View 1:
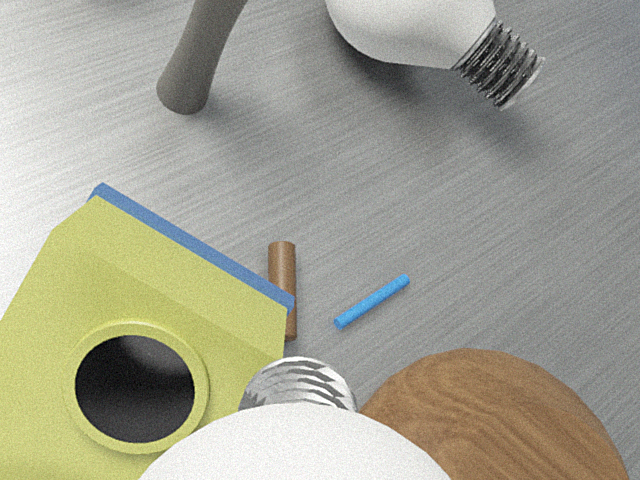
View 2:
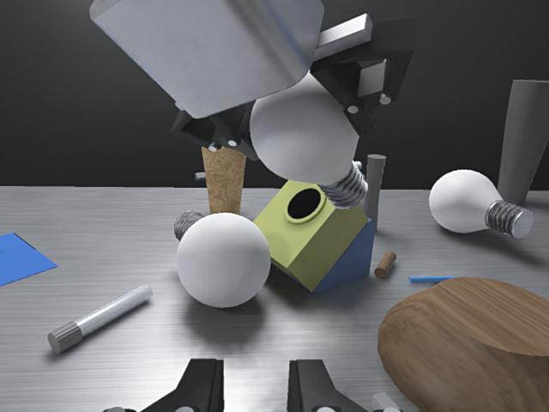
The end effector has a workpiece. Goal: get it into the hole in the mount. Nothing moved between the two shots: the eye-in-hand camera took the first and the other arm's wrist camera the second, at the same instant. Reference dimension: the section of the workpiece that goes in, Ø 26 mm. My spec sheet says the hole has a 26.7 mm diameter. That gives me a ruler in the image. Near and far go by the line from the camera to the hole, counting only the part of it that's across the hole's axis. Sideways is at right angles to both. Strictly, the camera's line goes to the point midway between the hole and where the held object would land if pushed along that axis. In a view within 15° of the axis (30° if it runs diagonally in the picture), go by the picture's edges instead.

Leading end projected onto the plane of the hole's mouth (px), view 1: (298, 399)
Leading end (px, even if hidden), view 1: (298, 406)
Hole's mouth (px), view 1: (134, 390)
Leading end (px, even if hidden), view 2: (349, 194)
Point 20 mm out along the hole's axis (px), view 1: (111, 437)
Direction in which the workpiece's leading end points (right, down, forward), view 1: [-0.03, -0.29, 0.96]
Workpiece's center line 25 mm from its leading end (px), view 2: (332, 168)
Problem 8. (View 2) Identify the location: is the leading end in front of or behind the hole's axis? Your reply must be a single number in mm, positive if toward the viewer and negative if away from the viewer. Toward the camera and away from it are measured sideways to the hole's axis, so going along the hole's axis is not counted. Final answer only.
24
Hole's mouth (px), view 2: (303, 203)
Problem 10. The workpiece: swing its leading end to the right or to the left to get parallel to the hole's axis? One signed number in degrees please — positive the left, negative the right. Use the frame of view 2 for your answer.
-0.2
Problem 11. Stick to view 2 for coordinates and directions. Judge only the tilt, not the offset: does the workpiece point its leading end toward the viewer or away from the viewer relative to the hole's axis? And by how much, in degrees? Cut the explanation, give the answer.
0.6° away
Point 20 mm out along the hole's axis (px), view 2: (289, 185)
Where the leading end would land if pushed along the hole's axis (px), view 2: (351, 197)
